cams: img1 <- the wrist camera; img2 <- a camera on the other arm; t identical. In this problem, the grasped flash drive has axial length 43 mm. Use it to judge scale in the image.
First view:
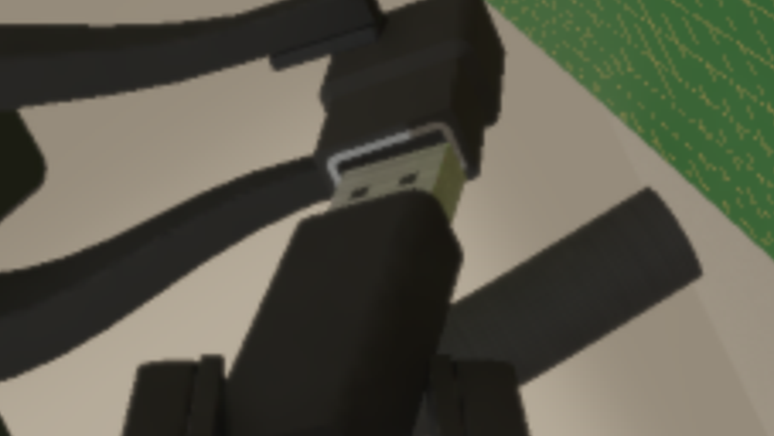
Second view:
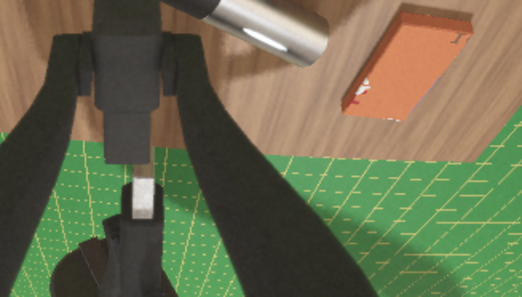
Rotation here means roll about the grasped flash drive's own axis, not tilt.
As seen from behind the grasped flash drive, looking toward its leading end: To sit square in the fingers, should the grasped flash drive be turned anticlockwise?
no
